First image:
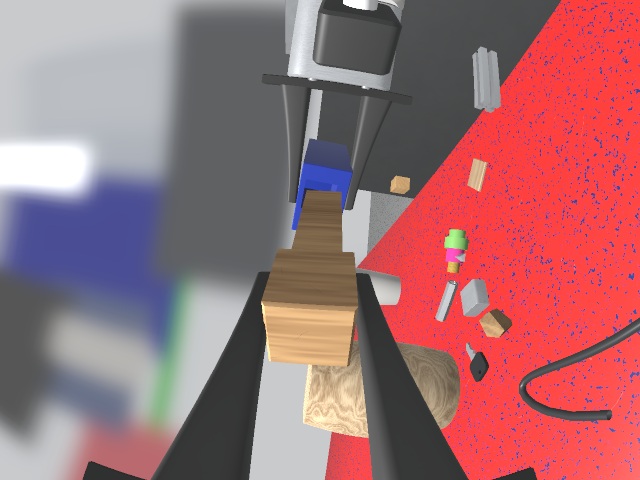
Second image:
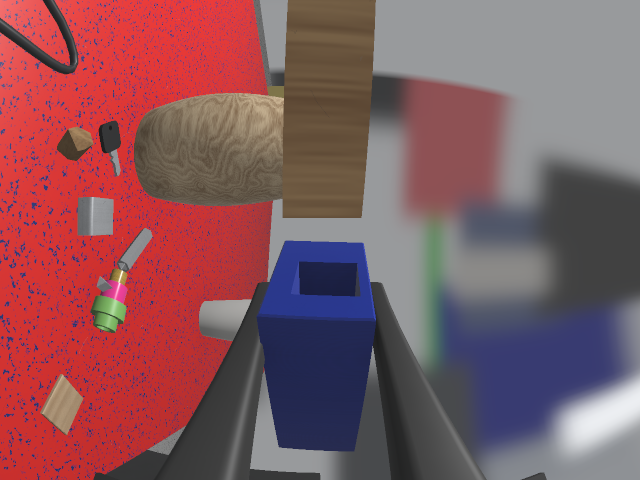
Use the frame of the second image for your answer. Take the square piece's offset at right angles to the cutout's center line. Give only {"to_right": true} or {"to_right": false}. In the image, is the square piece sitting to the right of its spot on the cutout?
{"to_right": false}
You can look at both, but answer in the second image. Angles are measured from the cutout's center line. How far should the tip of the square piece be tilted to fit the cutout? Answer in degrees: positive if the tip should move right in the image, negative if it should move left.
+2.0°
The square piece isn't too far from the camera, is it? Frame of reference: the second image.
No, it isn't.
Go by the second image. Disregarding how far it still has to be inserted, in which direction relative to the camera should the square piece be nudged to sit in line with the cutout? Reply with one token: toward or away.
away
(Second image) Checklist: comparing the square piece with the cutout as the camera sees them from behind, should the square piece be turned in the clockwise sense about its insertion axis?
Yes
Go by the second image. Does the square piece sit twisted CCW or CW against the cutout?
It sits twisted 9.6° CCW.
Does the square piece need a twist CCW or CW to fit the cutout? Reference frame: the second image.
It needs a 9.6° twist CW.
